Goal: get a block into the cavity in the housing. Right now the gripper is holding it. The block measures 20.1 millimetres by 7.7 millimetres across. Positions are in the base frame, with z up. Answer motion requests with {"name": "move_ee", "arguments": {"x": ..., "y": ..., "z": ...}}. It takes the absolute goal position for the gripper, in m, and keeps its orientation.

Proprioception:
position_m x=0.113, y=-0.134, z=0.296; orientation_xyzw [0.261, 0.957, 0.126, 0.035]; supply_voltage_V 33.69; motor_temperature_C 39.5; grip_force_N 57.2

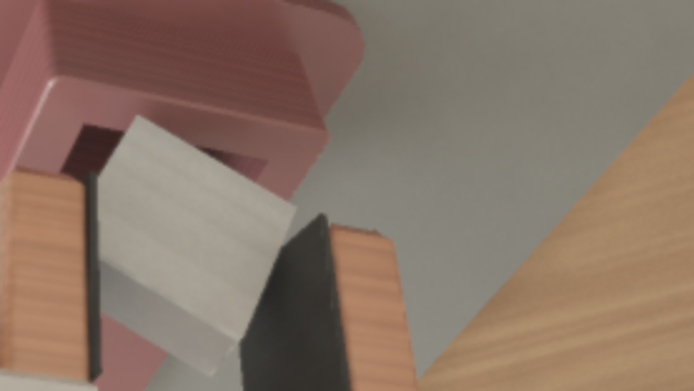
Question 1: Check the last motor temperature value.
39.5 C

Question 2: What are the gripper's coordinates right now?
x=0.113, y=-0.134, z=0.296
